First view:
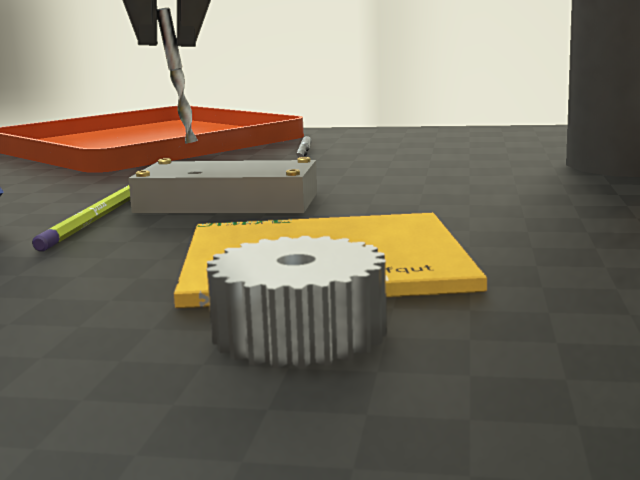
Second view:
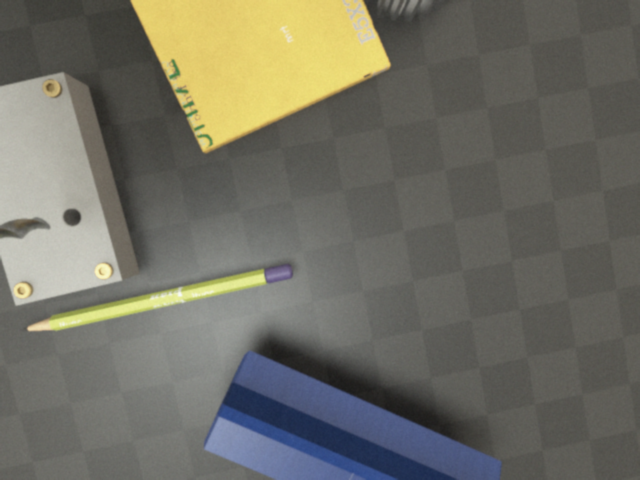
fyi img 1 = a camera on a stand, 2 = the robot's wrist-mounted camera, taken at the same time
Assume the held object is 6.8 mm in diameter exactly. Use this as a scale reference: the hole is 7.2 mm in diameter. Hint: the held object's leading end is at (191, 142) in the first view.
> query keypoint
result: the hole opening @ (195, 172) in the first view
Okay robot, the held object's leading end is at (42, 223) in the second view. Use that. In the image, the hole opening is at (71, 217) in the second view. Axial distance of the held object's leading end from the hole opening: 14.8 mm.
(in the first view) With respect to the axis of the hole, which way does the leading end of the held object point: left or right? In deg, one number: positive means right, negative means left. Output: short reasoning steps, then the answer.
Leading end at (191, 142)
50 mm back along its center line: (169, 39)
If it were straight, that would be at (183, 37)
The difference has a component of 14.1 px left
At about 2.12 px/mm, that's 14.1 / 2.12 = 6.7 mm
Its rear end leans asin(6.7 / 50) = 8° that way, so its leading end points right
Answer: 8
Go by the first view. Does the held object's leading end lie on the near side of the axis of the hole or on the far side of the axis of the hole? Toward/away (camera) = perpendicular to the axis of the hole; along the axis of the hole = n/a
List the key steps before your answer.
The first view: leading end at (191, 142), hole at (195, 172)
The second view: leading end at (42, 223), hole at (71, 217)
Let g be the gap along the axis, d the offset away from the first view's camera, and s the offset to the right in the first view
s ≈ -0.8 mm
In the first view it looks 15.1 mm out along the axis: 0.98 g + 0.18 d = 15.1
In the second view it looks 9.3 mm out along the axis: 0.51 g + 0.75 d + 0.42 s = 9.3
Solving: g = 14.9 mm, d = 2.7 mm
Answer: Far side
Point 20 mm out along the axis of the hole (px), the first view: (192, 132)
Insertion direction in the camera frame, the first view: [0.03, 0.96, 0.27]
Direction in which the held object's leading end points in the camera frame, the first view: [0.17, 0.95, 0.27]
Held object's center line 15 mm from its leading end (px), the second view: (14, 230)
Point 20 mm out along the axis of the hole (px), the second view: (37, 217)
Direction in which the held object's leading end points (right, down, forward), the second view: [-0.09, -0.19, 0.98]
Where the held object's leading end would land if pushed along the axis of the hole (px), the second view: (66, 222)
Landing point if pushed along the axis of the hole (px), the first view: (193, 171)
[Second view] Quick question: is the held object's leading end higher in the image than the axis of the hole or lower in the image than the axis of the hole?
Lower
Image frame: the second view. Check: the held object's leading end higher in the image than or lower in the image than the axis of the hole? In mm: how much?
Lower, 2.0 mm
